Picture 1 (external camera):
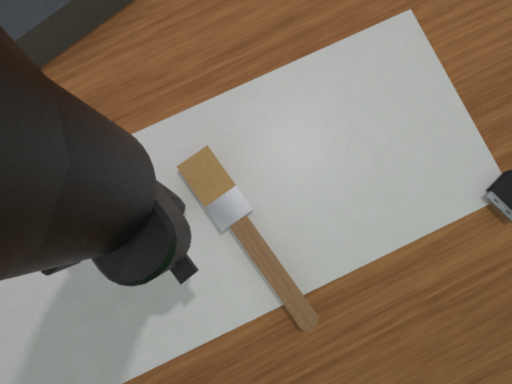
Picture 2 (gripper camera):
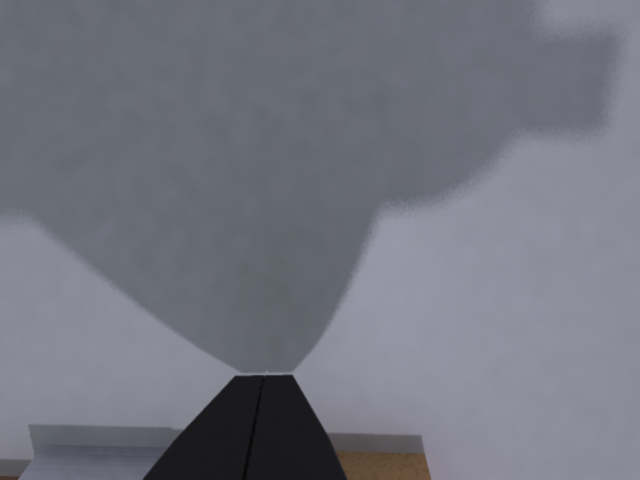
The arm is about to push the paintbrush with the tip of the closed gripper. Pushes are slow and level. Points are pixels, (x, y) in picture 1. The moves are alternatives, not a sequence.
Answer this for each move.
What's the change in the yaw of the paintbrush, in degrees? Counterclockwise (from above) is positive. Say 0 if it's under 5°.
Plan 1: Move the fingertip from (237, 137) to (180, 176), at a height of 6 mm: 21
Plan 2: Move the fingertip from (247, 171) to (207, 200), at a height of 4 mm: 19
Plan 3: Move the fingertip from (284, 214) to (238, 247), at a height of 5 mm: -19
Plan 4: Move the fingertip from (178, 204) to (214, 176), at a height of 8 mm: -15
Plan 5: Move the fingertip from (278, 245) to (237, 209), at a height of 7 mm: 0
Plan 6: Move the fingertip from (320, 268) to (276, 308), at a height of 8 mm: -16
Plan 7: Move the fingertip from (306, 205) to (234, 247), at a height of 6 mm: -21
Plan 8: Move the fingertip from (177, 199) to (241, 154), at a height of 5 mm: -31
